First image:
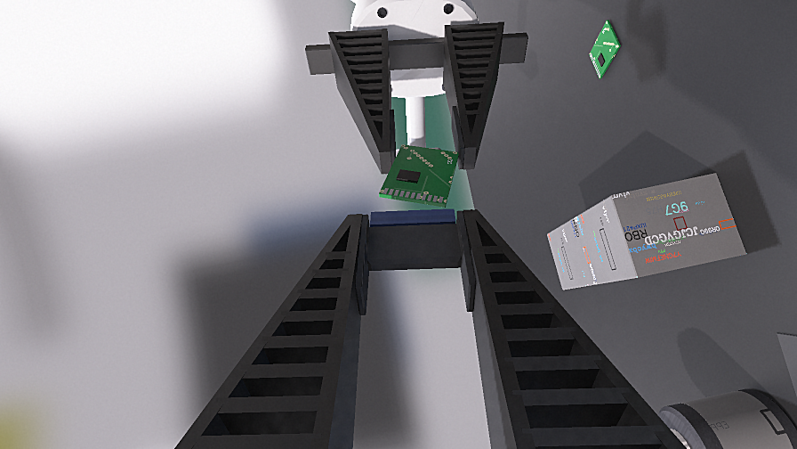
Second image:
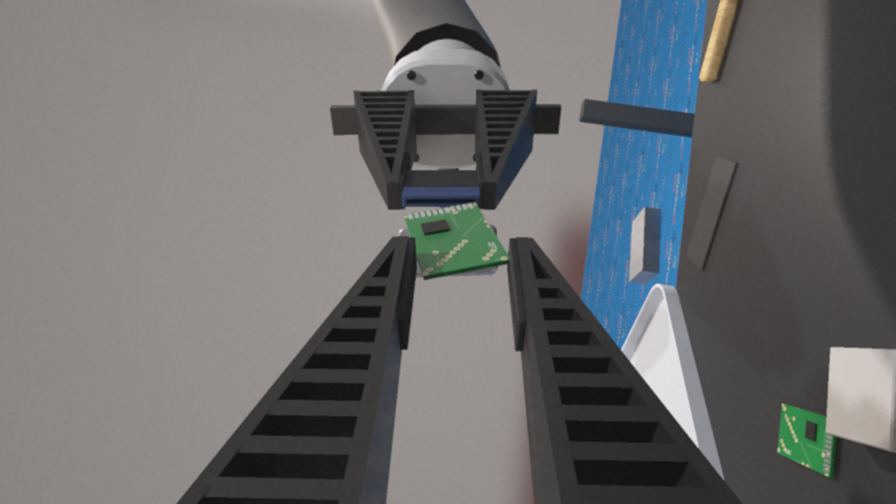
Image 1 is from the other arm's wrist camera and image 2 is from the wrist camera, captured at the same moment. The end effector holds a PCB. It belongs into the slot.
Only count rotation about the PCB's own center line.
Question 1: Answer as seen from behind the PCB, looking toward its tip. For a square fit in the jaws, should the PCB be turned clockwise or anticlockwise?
Clockwise
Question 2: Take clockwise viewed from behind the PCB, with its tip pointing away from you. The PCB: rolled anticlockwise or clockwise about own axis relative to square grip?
Anticlockwise
